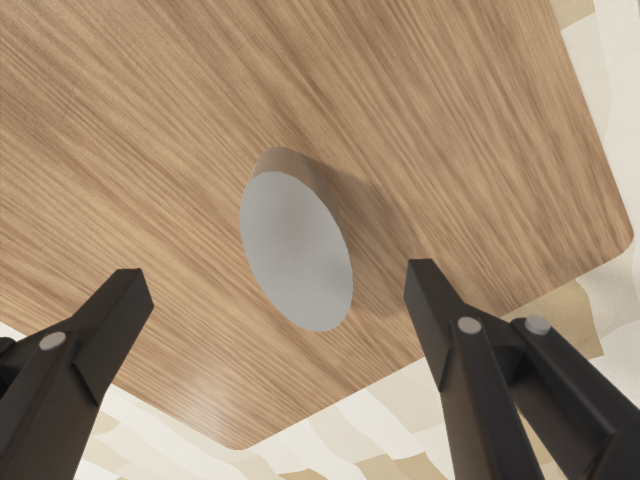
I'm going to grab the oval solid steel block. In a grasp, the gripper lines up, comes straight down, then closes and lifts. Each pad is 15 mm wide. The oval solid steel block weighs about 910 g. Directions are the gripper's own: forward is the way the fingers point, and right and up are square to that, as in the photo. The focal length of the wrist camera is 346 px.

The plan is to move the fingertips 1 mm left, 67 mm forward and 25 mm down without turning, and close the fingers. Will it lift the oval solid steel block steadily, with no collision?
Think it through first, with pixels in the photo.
Open fingertips: (212, 243) and (366, 238)
Their height above the table: 18 mm
Way in: clear.
The fingers overlap it by 17 mm from their tips.
Width at the pads: 48 mm
Once gripped, the pads press on it about 5° from head-on.
Weight: about 910 g
Center of mass: (300, 243), 2 mm horizontally from the middle of where it's gripped
The pads can hold that.
Answer: Yes.
